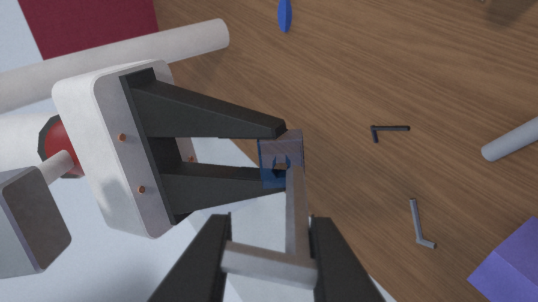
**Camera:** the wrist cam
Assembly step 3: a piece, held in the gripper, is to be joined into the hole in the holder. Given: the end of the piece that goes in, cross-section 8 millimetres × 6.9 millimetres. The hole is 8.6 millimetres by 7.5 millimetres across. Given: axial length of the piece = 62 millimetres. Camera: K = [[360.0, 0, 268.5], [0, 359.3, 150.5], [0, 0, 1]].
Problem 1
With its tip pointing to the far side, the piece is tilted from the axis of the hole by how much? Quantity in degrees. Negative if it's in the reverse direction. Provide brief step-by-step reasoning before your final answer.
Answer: Tip at [295, 172]
50 mm back along its center line: [298, 251]
If it were straight, that would be at [301, 256]
The difference has a component of 5.2 px to the near side
At about 2.74 px/mm, that's 5.2 / 2.74 = 1.9 mm
Its tail end leans asin(1.9 / 50) = 2° that way, so its tip points to the far side
Answer: 2
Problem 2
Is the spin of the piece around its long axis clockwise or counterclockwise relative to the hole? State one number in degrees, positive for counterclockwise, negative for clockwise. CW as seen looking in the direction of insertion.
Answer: -18
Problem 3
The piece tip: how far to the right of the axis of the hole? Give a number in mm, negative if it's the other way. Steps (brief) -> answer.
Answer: Tip at [295, 172], hole at [281, 170]
Gap along the axis ≈ 13.1 mm
Pushed straight in, it lands at [294, 158]
Its miss has a component of 13.3 px right
Scale that way ≈ 2.23 px/mm
Offset = 13.3 / 2.23 = 6.0 mm
Answer: 6.0
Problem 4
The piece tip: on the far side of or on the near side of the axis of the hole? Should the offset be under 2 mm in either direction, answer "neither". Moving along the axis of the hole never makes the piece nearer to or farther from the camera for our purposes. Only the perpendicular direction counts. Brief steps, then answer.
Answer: Tip at [295, 172], hole at [281, 170]
Gap along the axis ≈ 13.1 mm
Pushed straight in, it lands at [294, 158]
Its miss has a component of 12.0 px to the near side
Scale that way ≈ 1.98 px/mm
Offset = 12.0 / 1.98 = 6.1 mm
Answer: Near side
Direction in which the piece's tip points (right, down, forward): [0.05, -0.39, 0.92]
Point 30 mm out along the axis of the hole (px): [281, 208]
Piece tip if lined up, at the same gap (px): [281, 185]
